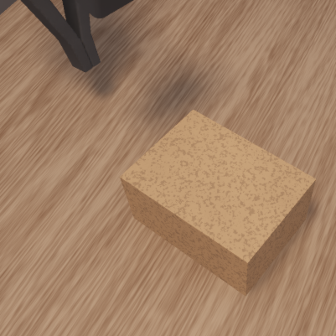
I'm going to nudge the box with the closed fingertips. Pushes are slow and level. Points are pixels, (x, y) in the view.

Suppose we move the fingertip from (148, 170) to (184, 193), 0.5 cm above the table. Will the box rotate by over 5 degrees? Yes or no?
No
